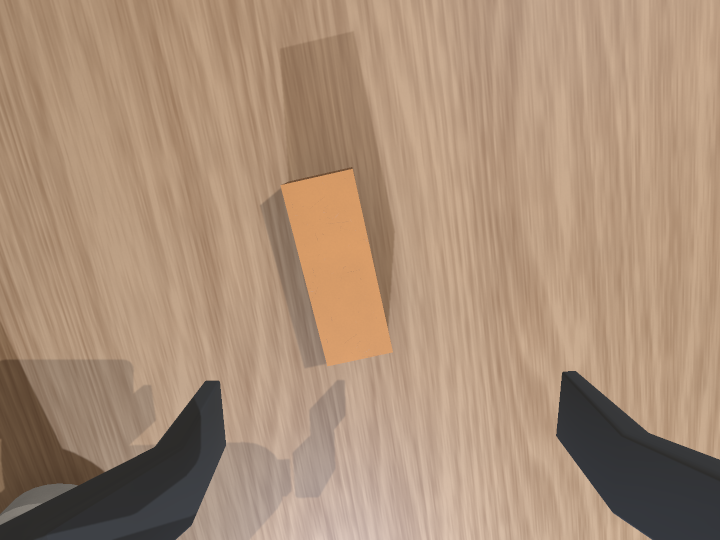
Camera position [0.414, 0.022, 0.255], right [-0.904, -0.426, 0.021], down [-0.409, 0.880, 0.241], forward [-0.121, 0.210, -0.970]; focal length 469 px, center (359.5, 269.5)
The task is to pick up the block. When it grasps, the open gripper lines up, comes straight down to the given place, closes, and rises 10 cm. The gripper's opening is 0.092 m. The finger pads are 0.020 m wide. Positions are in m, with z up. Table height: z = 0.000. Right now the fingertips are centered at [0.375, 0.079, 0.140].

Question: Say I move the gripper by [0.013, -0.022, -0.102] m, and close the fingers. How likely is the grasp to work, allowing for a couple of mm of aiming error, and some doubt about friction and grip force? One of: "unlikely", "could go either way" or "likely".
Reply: unlikely
